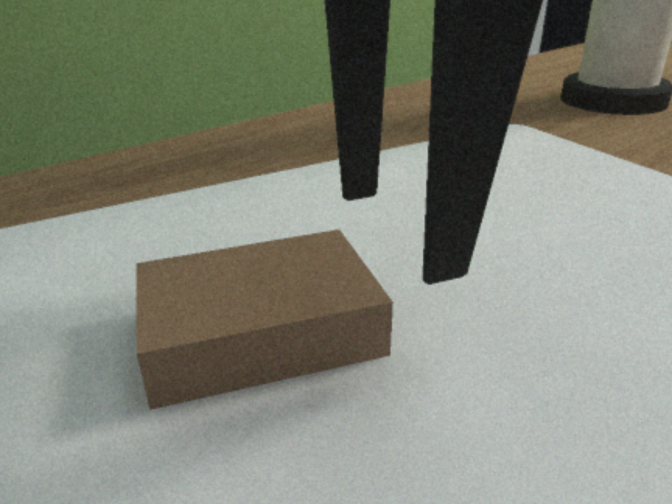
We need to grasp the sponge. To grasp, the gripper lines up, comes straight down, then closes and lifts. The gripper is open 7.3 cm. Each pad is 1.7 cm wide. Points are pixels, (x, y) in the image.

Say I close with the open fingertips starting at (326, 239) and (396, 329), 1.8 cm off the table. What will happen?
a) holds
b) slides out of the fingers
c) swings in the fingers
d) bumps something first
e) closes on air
a
